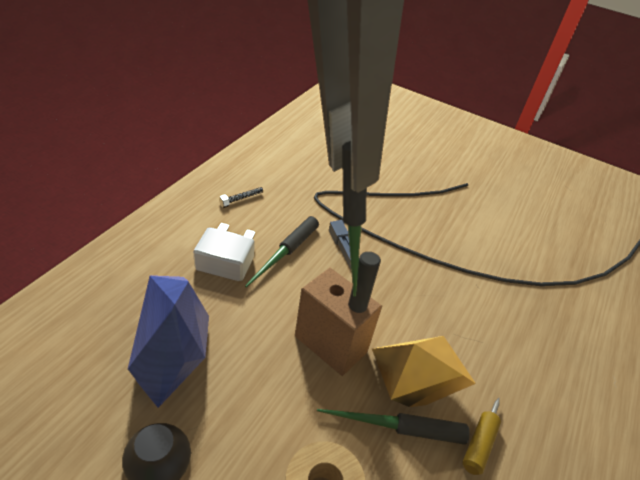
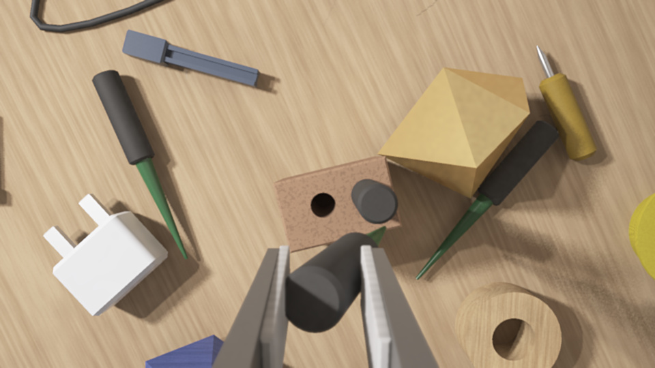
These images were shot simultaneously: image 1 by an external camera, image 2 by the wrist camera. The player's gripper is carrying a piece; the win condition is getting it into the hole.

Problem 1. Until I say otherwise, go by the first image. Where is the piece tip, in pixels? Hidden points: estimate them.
(354, 295)
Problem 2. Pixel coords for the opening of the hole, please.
(336, 290)
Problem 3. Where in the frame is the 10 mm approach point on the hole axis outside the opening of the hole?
(339, 279)
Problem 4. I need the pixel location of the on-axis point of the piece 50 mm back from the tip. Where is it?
(354, 220)
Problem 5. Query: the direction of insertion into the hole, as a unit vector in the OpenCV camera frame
[-0.11, 0.72, 0.69]
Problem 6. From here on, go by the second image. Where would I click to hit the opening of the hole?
(323, 205)
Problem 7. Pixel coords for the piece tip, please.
(384, 228)
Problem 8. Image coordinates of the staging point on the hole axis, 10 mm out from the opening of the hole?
(323, 207)
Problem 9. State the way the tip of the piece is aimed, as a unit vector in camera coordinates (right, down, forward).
[0.25, -0.07, 0.97]
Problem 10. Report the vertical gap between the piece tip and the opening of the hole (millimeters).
20.5 mm
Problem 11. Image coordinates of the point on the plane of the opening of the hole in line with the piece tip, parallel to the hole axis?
(378, 221)
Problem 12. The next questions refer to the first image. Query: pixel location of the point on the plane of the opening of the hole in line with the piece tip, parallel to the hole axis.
(348, 317)
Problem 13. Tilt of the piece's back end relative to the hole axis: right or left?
Left
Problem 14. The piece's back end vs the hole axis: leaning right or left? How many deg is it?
Left, 11°
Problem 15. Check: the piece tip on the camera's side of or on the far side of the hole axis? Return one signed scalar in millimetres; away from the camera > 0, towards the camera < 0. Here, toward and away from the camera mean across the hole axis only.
-18.8
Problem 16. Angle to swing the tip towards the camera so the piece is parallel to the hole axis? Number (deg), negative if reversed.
-9
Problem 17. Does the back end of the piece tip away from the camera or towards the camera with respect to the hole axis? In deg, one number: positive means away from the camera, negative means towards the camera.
9
